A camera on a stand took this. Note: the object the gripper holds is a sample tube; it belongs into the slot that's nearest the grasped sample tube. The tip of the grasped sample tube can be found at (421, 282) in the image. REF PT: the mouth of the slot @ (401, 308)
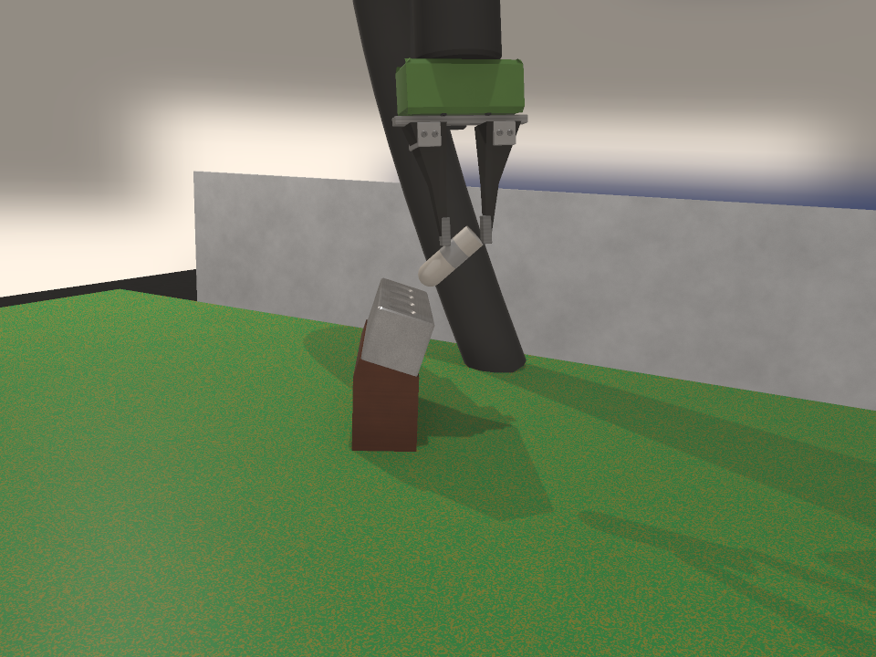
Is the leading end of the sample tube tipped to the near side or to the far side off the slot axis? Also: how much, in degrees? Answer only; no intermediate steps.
5.5° to the far side
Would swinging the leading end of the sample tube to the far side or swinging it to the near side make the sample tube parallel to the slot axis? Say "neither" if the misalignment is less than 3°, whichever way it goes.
Near side
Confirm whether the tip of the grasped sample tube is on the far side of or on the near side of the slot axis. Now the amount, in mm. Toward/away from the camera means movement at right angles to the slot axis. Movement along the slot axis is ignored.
Unclear from this view: probably between 2.0 mm to the near side and 16.0 mm to the far side. I'd look again from closer, or from another side.
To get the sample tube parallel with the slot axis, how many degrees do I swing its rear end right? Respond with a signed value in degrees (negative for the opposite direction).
-29.3
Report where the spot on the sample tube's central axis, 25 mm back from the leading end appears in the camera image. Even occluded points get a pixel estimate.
(445, 261)
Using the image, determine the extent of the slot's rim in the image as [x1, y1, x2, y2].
[389, 304, 414, 313]
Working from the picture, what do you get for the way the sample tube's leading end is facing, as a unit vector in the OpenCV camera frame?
[-0.74, 0.63, 0.22]
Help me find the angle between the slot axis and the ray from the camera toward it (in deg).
79.5
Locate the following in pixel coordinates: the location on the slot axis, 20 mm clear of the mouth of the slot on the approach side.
(409, 284)
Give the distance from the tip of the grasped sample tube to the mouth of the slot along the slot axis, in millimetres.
23.9
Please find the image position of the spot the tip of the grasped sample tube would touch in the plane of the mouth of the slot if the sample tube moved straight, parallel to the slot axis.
(411, 310)
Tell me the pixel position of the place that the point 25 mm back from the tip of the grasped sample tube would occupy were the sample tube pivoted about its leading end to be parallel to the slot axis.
(431, 251)
